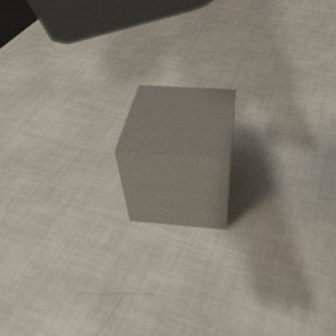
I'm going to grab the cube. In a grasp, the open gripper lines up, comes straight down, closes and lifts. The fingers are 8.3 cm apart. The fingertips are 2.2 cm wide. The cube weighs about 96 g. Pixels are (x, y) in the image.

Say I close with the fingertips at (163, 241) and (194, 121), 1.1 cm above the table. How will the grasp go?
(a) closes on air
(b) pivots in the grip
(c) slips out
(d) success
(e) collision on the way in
d
